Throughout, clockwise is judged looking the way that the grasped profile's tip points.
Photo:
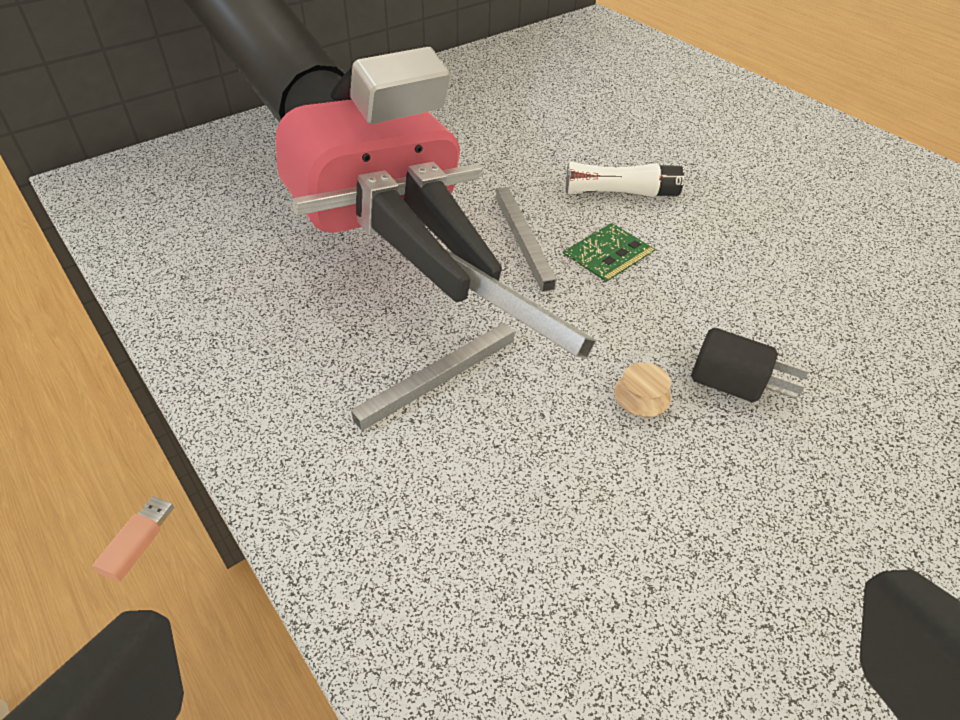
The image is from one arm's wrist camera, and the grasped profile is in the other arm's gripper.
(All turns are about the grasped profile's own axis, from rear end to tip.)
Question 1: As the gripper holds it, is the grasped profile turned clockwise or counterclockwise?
counterclockwise

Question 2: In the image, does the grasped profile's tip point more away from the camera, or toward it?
toward
